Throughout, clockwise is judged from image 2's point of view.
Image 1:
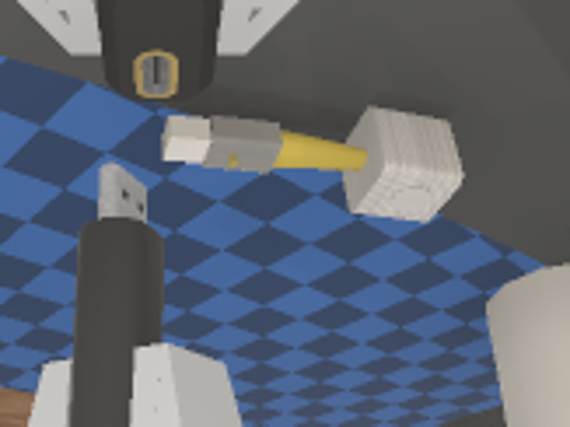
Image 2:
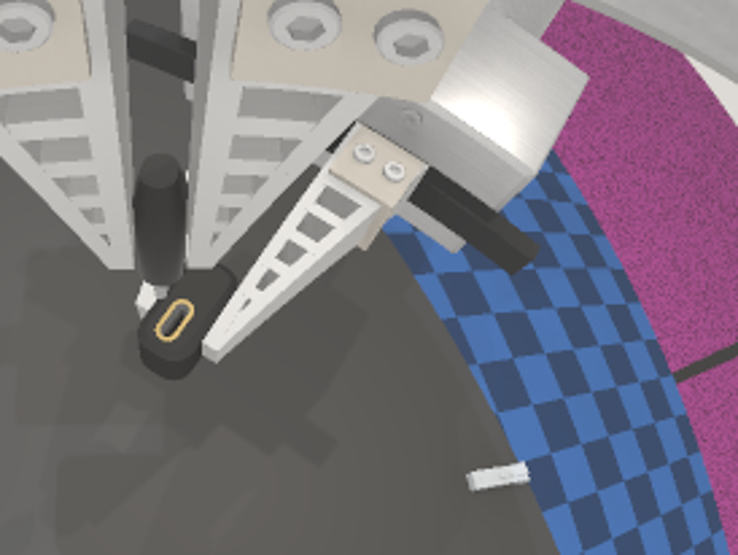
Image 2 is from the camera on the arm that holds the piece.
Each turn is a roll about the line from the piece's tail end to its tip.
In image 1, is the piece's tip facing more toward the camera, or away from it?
Away
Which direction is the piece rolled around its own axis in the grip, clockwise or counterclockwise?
Clockwise
